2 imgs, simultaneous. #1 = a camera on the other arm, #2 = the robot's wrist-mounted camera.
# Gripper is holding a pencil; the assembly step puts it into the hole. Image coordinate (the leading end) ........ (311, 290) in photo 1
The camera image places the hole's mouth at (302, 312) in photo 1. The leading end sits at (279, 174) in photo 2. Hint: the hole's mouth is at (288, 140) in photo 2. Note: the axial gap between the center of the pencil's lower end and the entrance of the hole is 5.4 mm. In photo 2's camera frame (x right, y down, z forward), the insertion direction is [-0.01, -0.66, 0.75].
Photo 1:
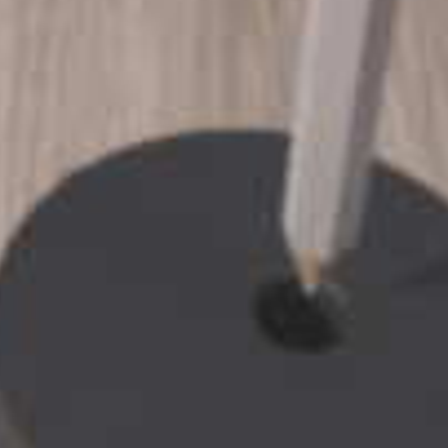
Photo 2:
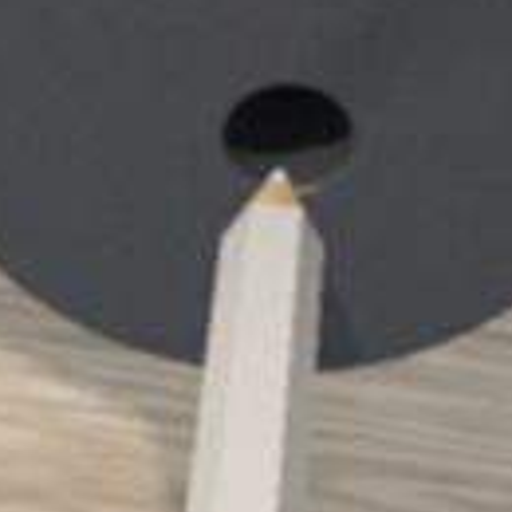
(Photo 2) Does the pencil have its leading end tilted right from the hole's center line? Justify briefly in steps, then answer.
Leading end at (279, 174)
30 mm back along its center line: (260, 366)
If it were straight, that would be at (272, 391)
The difference has a component of 12.6 px left
At about 12.1 px/mm, that's 12.6 / 12.1 = 1.0 mm
Its tail end leans asin(1.0 / 30) = 2° that way, so its leading end points right
So: Yes

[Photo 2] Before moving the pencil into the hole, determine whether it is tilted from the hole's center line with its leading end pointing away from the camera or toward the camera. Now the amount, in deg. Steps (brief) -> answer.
Leading end at (279, 174)
30 mm back along its center line: (260, 366)
If it were straight, that would be at (272, 391)
The difference has a component of 23.9 px toward the camera
At about 9.01 px/mm, that's 23.9 / 9.01 = 2.7 mm
Its tail end leans asin(2.7 / 30) = 5° that way, so its leading end points away from the camera
So: Away, 5 degrees

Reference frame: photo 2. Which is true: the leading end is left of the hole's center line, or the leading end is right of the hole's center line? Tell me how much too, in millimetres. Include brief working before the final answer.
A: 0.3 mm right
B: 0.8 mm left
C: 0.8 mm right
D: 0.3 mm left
Leading end at (279, 174), hole at (288, 140)
Gap along the axis ≈ 5.4 mm
Pushed straight in, it lands at (280, 140)
Its miss has a component of 8.2 px left
Scale that way ≈ 10.57 px/mm
Offset = 8.2 / 10.57 = 0.8 mm
So: B
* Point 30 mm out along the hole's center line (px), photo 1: (344, 143)
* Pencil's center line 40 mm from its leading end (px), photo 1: (345, 55)
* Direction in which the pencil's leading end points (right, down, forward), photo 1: [-0.01, 0.57, 0.82]
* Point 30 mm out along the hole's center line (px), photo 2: (283, 348)
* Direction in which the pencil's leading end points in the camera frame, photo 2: [0.03, -0.59, 0.81]
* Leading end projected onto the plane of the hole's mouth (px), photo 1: (304, 317)
